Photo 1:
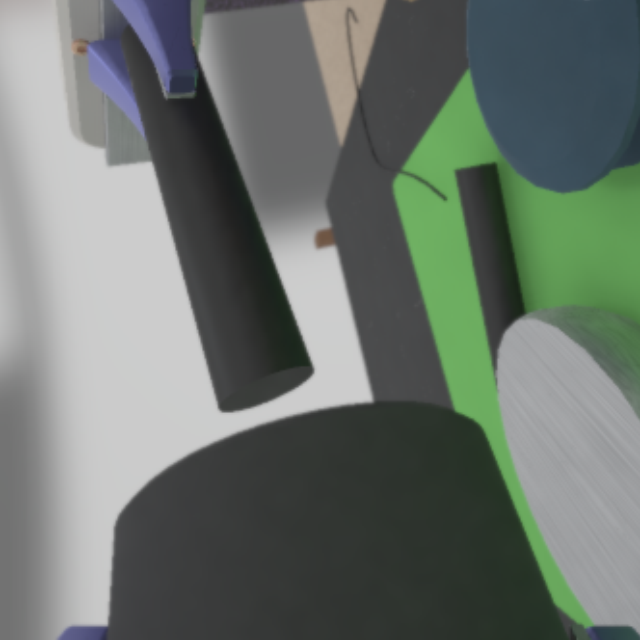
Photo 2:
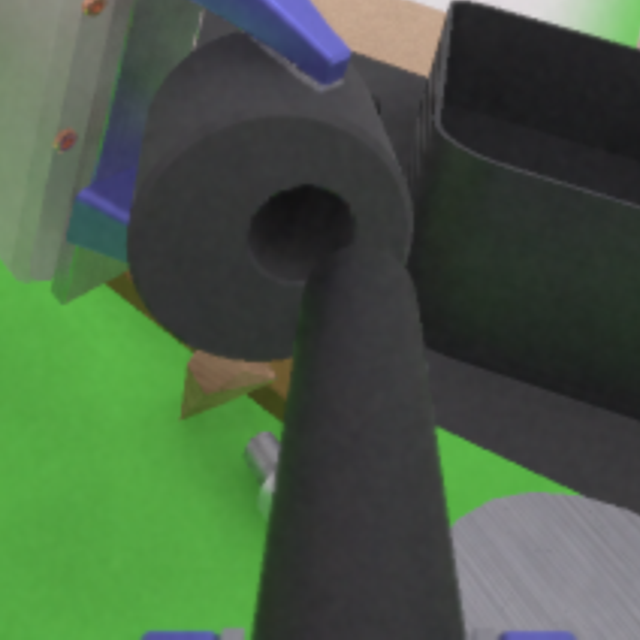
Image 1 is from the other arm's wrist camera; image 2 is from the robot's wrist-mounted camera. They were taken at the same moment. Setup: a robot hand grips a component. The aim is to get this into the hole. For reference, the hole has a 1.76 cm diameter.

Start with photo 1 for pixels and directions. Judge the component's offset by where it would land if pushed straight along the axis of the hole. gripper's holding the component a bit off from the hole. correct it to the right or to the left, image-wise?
to the right
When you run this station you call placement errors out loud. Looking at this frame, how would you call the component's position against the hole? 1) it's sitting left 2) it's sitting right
1
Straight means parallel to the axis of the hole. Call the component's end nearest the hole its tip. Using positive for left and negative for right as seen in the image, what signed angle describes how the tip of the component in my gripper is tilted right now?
-10°
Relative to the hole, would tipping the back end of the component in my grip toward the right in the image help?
Yes
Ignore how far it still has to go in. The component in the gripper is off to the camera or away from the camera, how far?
Away from the camera, 6.1 mm.
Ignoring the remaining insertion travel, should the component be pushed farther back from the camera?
No.
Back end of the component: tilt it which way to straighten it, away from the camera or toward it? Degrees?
Away from the camera, 12°
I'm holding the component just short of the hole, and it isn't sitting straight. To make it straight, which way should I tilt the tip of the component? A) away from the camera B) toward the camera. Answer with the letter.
B
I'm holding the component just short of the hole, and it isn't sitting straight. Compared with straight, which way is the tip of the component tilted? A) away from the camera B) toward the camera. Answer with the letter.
A
